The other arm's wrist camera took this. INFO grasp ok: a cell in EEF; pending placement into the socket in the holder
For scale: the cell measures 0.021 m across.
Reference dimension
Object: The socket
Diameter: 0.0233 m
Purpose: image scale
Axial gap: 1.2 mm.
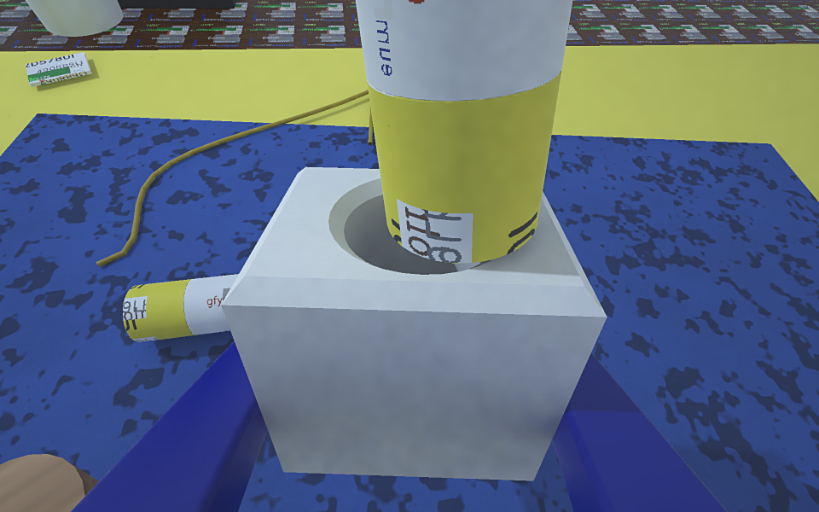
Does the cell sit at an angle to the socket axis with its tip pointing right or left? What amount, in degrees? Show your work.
Tip at (460, 216)
20 mm back along its center line: (461, 66)
If it were straight, that would be at (477, 63)
The difference has a component of 16.0 px left
At about 9.06 px/mm, that's 16.0 / 9.06 = 1.8 mm
Its tail end leans asin(1.8 / 20) = 5° that way, so its tip points right
Answer: Right, 5°
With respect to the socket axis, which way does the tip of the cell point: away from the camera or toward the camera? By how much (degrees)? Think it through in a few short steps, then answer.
If it were straight, the cell would be seen about 59° from end-on
It's seen about 55° from end-on
Its tail end leans 59 - 55 = 4° toward the camera, so its tip points away from the camera
Answer: Away, 4°
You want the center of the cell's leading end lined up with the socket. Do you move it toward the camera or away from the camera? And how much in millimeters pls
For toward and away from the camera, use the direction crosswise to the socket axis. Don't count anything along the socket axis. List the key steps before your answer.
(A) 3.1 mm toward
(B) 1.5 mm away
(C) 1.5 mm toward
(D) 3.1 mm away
Tip at (460, 216), socket at (422, 214)
Gap along the axis ≈ 1.2 mm
Pushed straight in, it lands at (459, 223)
Its miss has a component of 5.5 px toward the camera
Scale that way ≈ 3.64 px/mm
Offset = 5.5 / 3.64 = 1.5 mm
Answer: B
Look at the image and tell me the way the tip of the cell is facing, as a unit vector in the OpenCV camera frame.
[0.08, 0.77, 0.63]
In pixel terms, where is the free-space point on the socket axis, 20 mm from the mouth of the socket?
(428, 69)
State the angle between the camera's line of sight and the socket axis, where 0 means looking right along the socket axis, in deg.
58°
